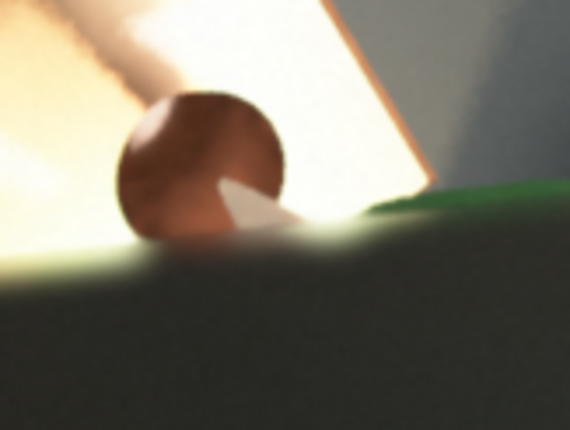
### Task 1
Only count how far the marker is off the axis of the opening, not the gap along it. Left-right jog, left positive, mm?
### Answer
1.5 mm
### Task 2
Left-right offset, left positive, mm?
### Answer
-1.5 mm
